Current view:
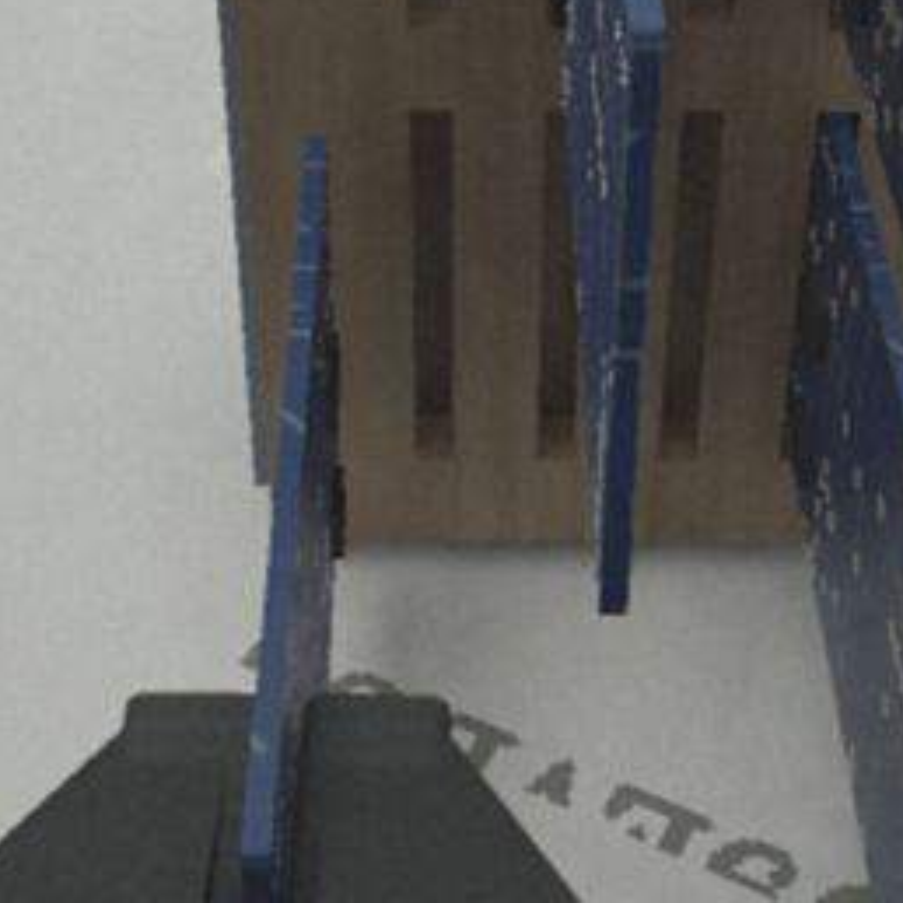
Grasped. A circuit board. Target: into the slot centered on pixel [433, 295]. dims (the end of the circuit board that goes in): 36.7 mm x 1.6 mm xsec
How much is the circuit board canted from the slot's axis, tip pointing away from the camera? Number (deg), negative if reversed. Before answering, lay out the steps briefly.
If it were straight, the circuit board would be seen about 40° from end-on
It's seen about 39° from end-on
Its back end leans 40 - 39 = 1° toward the camera, so its tip points away from the camera
=> 1
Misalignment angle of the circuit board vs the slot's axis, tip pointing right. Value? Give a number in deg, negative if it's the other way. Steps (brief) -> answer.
Tip at (325, 313)
50 mm back along its center line: (289, 814)
If it were straight, that would be at (273, 823)
The difference has a component of 15.8 px right
At about 15.84 px/mm, that's 15.8 / 15.84 = 1.0 mm
Its back end leans asin(1.0 / 50) = 1° that way, so its tip points left
=> -1
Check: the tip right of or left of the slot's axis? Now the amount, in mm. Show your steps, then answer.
Tip at (325, 313), slot at (433, 295)
Gap along the axis ≈ 3.9 mm
Pushed straight in, it lands at (328, 284)
Its miss has a component of 105.6 px left
Scale that way ≈ 11.62 px/mm
Offset = 105.6 / 11.62 = 9.1 mm
=> 9.1 mm left
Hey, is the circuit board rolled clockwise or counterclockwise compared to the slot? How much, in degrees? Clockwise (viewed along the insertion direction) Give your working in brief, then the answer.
Across its tip, its midline runs from (315, 313) to (334, 313)
Matched to the slot, that would run from (315, 313) to (334, 313)
So it's rolled about 0°
=> 0 degrees
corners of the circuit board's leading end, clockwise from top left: (307, 132), (327, 132), (340, 475), (322, 475)
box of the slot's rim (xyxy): [409, 109, 454, 460]
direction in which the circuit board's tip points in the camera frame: [0.00, -0.53, 0.85]
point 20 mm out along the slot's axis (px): (428, 459)
